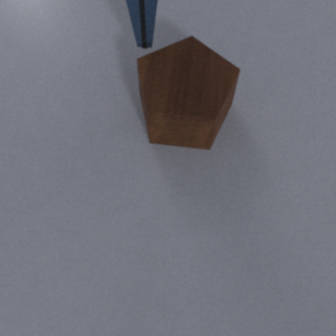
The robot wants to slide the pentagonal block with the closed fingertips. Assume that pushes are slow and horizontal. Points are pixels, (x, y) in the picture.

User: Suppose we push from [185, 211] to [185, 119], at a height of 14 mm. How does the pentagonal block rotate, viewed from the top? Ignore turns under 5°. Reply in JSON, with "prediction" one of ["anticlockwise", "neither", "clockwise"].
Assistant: {"prediction": "neither"}
